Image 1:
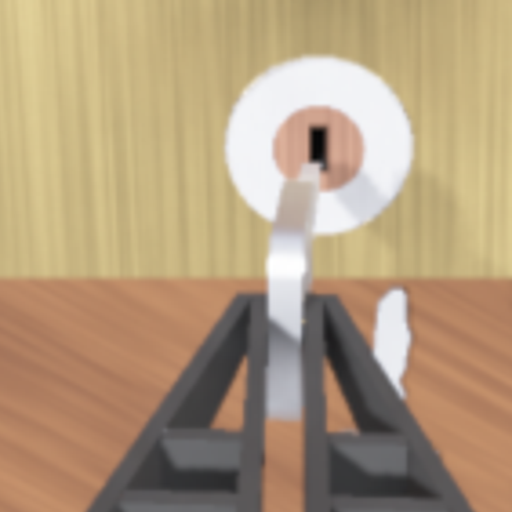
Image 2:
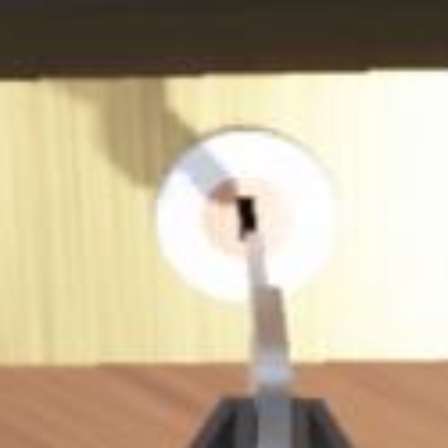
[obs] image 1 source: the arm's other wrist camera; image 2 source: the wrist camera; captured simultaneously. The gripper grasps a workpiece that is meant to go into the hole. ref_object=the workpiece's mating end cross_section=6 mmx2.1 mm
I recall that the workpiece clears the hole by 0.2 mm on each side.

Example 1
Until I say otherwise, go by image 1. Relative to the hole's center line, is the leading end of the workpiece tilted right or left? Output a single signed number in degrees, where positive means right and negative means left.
2.5
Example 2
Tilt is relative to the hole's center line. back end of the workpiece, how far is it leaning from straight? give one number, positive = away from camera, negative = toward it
-2.2°
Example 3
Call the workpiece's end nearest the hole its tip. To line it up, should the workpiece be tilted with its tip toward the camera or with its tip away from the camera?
Tilt it 2.2° with its tip toward the camera.
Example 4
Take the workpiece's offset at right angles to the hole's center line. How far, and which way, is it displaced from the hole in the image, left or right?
0.8 mm left
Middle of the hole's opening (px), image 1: x=318, y=149
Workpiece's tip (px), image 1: x=311, y=170
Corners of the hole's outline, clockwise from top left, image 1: x=308, y=125, x=328, y=125, x=329, y=172, x=309, y=173
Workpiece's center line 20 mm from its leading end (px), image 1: x=302, y=229
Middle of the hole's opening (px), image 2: x=247, y=219
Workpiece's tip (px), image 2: x=253, y=245
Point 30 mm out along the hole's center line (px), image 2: x=245, y=314
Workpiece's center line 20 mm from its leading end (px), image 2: x=260, y=318
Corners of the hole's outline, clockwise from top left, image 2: x=236, y=195, x=256, y=195, x=257, y=242, x=238, y=242
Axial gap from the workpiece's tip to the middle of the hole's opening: 8.5 mm
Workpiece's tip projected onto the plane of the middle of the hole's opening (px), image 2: x=253, y=221
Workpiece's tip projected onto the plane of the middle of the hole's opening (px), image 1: x=312, y=146
